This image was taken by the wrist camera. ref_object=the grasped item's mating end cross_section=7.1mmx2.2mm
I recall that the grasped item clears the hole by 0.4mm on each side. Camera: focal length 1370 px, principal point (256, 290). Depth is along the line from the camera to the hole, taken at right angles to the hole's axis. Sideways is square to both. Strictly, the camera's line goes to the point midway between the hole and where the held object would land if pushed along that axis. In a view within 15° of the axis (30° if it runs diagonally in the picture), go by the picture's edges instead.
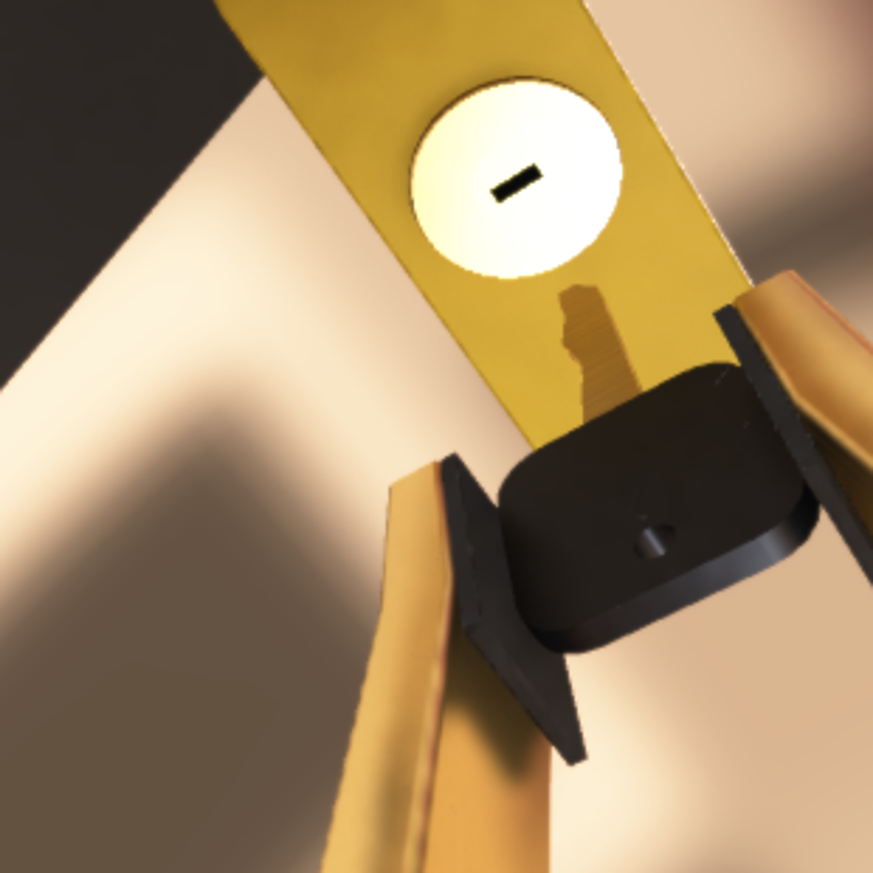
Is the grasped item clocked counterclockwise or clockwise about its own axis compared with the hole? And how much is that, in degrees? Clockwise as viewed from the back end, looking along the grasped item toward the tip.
0 degrees

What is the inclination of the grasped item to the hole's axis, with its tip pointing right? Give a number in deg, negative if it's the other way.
+3

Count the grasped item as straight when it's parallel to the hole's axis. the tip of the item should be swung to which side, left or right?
left

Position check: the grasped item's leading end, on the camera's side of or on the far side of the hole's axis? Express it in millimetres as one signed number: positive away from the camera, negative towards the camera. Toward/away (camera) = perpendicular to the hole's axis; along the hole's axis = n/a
-1.0

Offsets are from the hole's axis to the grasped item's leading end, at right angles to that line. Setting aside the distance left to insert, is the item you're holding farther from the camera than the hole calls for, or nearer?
Nearer

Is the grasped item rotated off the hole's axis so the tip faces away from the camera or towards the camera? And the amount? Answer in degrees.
away, 2 degrees

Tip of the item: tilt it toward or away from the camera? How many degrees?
Toward, 2°
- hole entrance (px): (516, 183)
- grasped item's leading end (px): (570, 296)
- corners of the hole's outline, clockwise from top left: (487, 190), (534, 161), (544, 176), (498, 205)
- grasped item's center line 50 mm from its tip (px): (661, 547)
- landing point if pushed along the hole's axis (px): (512, 178)
